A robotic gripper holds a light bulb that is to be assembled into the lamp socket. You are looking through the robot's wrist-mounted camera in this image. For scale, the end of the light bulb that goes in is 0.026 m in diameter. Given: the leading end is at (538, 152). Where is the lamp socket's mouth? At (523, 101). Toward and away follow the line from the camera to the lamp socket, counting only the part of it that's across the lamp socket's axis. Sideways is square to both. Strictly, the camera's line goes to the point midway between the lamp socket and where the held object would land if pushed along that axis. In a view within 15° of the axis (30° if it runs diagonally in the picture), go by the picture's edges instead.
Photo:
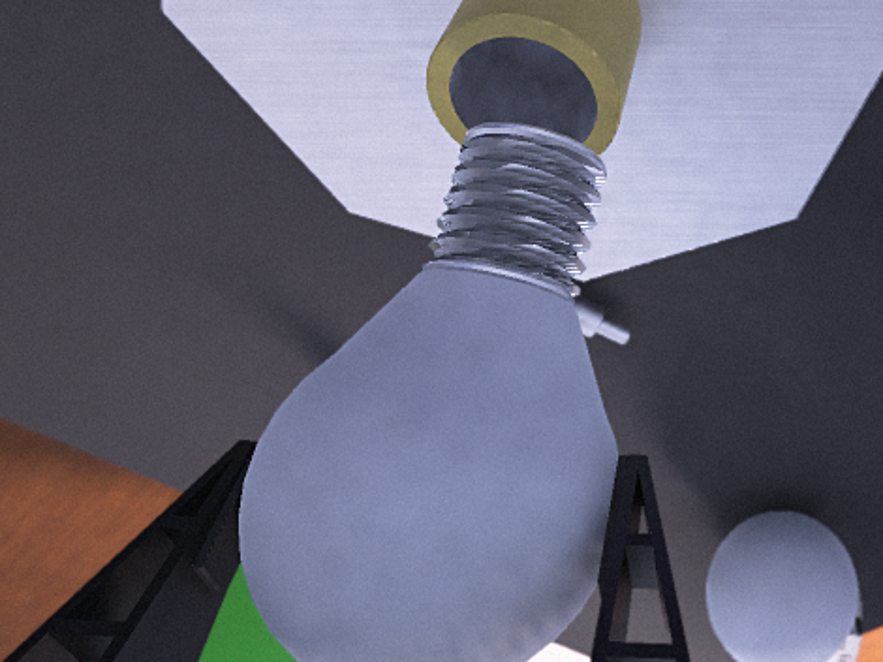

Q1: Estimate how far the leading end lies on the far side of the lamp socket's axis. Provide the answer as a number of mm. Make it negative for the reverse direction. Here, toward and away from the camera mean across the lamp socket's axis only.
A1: 0.1
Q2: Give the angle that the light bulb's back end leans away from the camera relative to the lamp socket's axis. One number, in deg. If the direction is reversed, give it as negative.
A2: 29
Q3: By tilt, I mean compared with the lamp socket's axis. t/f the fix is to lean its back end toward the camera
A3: true
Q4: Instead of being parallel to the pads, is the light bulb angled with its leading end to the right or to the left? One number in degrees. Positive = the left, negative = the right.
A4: -8
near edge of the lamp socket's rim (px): (544, 43)
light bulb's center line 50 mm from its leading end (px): (457, 442)
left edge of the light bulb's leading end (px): (470, 133)
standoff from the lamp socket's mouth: 12.2 mm
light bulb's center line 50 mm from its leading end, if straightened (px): (457, 381)
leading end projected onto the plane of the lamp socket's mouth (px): (552, 112)
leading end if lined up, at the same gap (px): (507, 141)
